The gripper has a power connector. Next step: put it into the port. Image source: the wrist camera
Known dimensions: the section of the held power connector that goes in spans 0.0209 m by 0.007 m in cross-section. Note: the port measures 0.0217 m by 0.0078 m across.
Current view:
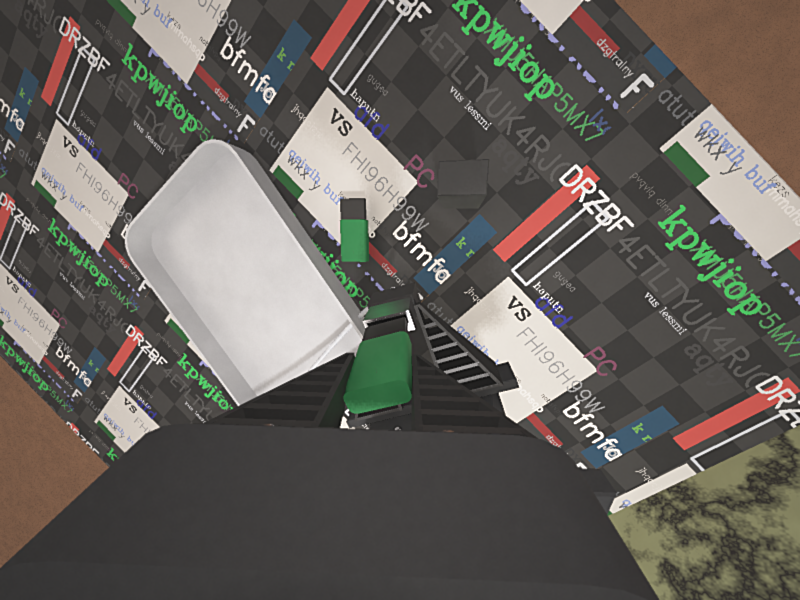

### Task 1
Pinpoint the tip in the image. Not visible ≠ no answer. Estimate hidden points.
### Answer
[387, 328]

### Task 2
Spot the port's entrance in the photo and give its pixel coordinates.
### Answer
[388, 325]

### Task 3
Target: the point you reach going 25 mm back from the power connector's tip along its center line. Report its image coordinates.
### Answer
[383, 355]

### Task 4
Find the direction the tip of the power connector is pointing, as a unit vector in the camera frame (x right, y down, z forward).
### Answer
[0.03, -0.36, 0.93]

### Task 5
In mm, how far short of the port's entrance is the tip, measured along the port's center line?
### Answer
2.9 mm

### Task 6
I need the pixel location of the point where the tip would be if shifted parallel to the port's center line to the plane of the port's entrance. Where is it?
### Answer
[388, 325]

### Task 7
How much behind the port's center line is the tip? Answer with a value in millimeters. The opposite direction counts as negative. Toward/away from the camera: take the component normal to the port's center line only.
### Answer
0.1

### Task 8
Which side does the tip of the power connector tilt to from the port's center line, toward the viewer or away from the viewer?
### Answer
Away

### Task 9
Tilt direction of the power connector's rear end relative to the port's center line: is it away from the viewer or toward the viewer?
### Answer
Toward

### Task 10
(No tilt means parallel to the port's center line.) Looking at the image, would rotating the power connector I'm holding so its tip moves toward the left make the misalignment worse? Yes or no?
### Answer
Yes

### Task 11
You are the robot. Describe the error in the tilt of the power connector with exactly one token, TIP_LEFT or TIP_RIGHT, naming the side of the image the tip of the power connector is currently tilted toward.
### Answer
TIP_LEFT
